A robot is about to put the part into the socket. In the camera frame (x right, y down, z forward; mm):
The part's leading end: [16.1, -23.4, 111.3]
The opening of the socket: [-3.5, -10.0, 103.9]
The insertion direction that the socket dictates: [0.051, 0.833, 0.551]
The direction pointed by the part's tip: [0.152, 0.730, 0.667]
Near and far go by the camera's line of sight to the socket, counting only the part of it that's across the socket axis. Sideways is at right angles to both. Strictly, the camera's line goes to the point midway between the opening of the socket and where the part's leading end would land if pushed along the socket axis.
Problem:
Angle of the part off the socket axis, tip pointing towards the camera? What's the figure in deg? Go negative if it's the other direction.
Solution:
-9

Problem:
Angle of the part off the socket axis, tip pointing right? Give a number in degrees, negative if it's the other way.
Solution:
6

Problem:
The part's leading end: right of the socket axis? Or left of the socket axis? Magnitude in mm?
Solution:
19 mm right

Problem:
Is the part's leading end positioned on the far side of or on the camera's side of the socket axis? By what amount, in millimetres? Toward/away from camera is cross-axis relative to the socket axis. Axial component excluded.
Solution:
14 mm to the far side
